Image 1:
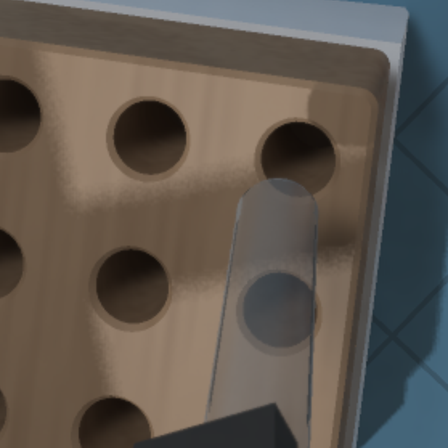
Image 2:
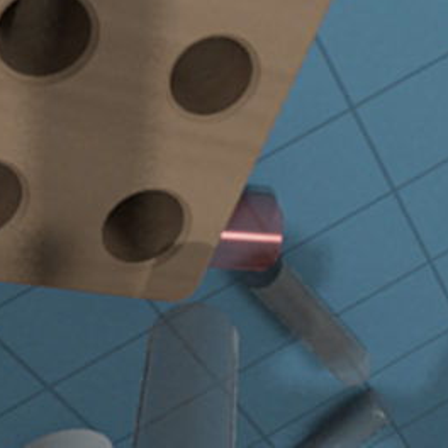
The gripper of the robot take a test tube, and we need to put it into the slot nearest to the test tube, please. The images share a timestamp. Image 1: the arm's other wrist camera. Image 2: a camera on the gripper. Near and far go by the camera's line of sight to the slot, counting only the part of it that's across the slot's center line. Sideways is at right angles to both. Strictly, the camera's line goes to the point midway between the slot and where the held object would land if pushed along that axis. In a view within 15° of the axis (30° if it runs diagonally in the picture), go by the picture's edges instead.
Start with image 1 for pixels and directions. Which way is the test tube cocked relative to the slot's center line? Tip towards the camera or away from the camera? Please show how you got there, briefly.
Tip at (278, 207)
30 mm back along its center line: (260, 396)
If it were straight, that would be at (228, 310)
The difference has a component of 71.7 px away from the camera
At about 8.72 px/mm, that's 71.7 / 8.72 = 8.2 mm
Its back end leans asin(8.2 / 30) = 16° that way, so its tip points towards the camera
Final answer: towards
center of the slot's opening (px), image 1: (297, 161)
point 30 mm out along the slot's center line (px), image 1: (261, 234)
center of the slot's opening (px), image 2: (145, 230)
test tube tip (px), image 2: (193, 335)
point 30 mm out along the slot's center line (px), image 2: (210, 369)
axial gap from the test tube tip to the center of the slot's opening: 22.3 mm
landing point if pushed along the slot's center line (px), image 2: (147, 235)
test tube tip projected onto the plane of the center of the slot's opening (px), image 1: (302, 157)
